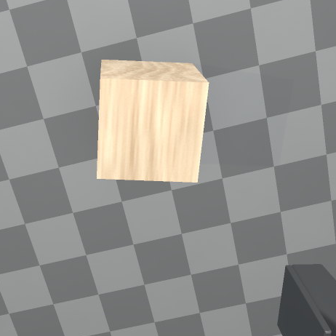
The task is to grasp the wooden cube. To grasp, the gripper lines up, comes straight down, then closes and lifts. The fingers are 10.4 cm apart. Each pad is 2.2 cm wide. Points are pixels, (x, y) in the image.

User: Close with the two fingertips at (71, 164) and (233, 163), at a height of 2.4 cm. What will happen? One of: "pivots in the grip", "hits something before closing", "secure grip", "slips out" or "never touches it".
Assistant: secure grip
